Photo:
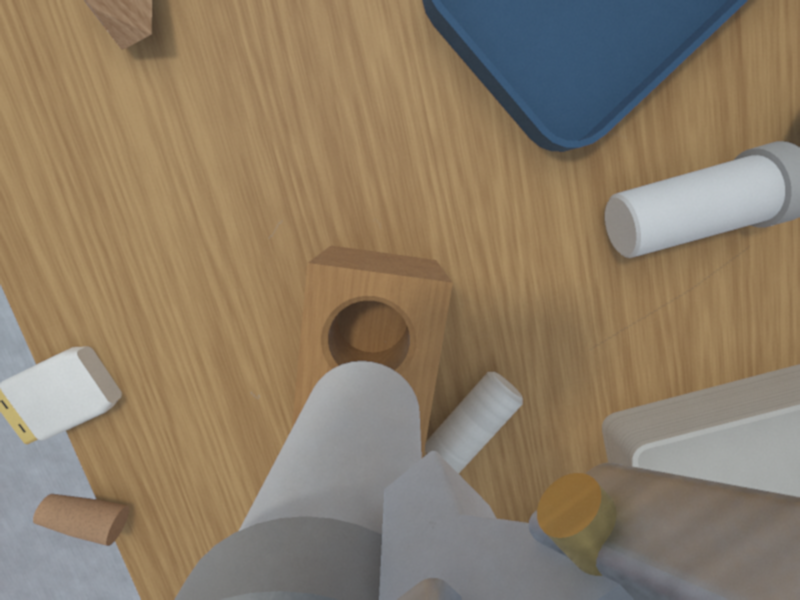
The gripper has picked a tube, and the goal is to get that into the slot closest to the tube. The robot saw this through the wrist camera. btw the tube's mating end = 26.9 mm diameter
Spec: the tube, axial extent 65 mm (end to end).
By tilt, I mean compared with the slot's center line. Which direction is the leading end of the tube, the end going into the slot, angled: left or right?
right
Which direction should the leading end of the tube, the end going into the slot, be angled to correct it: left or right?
left
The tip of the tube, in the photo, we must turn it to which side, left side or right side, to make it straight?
left
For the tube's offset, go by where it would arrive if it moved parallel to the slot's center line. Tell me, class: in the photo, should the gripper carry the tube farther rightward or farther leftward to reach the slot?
It should carry it farther leftward.
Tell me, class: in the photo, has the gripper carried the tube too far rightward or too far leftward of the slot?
It has carried it too far rightward.
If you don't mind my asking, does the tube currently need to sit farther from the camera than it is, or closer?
closer
